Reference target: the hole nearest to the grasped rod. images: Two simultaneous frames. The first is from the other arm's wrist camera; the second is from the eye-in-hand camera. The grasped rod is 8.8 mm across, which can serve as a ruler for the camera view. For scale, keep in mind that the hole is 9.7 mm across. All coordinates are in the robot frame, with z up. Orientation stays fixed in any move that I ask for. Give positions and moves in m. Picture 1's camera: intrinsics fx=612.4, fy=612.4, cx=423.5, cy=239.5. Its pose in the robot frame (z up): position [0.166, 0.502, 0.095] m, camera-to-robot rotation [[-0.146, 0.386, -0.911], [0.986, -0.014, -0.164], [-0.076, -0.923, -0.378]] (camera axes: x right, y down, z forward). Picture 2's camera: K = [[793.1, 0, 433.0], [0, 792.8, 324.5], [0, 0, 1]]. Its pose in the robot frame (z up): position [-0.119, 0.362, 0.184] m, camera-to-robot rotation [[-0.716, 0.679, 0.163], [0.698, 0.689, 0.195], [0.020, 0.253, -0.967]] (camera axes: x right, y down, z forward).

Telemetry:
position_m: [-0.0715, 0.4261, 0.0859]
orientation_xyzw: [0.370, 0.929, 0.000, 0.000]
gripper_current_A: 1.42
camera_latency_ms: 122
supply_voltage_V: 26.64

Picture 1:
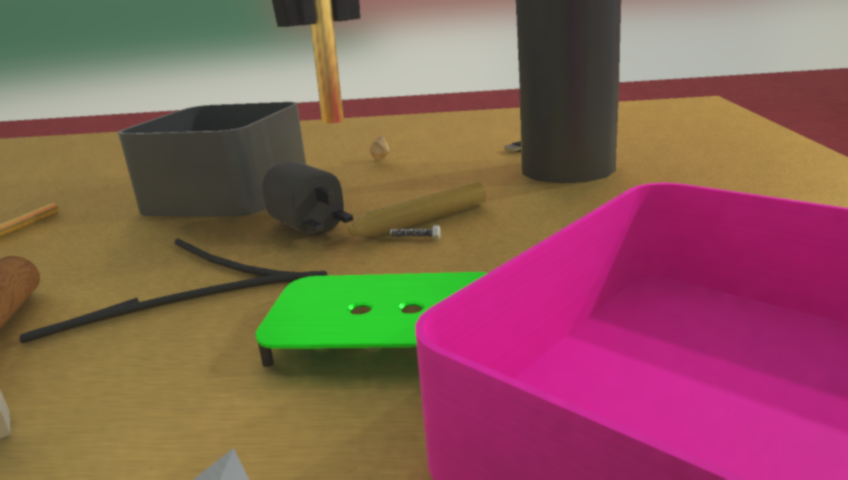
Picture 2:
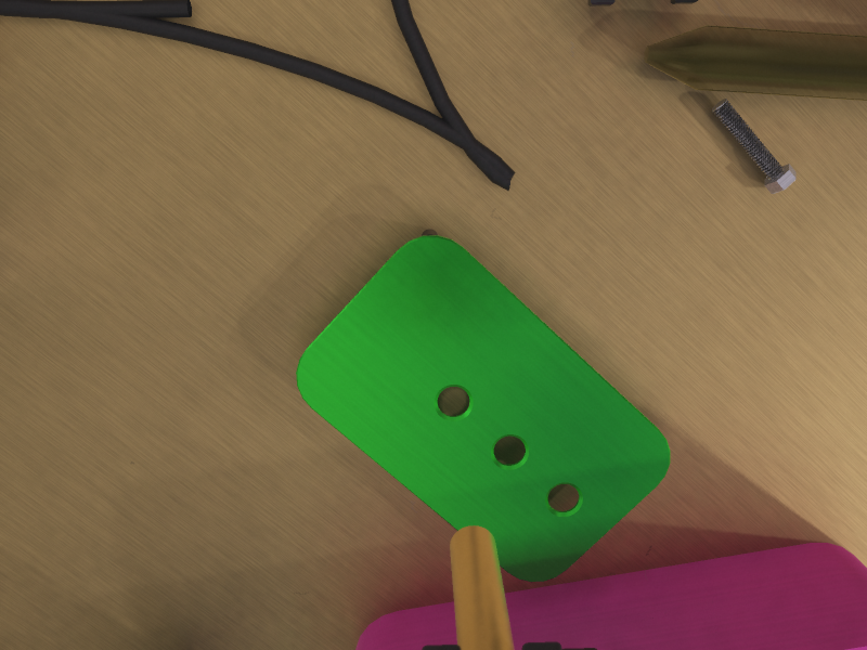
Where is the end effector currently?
[-0.0715, 0.4261, 0.0859]
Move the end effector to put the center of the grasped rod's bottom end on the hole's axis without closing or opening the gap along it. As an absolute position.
[-0.0700, 0.4279, 0.0859]
